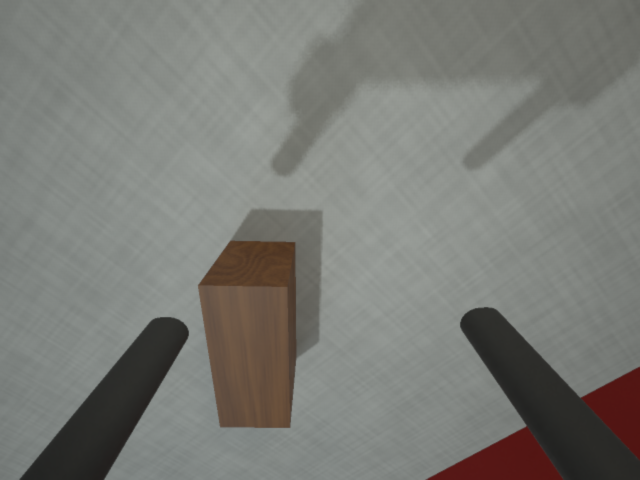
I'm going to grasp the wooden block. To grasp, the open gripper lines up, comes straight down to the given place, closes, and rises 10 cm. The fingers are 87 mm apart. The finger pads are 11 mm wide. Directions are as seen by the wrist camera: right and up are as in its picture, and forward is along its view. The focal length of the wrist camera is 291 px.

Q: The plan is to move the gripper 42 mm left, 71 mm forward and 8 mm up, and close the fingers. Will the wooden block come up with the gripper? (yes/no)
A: yes

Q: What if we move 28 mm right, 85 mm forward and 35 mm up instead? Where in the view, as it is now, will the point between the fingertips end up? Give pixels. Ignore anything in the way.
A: (368, 227)

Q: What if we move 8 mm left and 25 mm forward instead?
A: (302, 305)

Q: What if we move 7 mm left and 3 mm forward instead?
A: (302, 320)

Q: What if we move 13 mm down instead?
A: (324, 362)

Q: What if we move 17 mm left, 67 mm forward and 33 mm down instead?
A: (292, 348)
